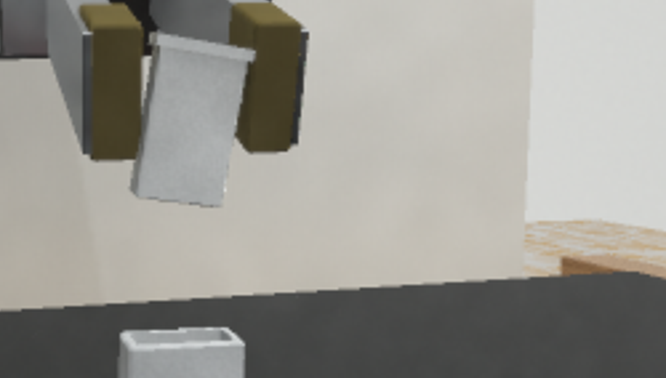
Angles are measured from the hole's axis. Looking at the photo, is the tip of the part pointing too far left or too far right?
It's pointing too far left.

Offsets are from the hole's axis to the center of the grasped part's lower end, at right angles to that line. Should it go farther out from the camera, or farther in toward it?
Farther in toward the camera, 9.9 mm.

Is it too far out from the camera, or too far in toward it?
Too far out from the camera, 9.9 mm.

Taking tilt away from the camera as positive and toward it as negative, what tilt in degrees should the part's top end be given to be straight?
+3.6°

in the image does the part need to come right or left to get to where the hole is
right
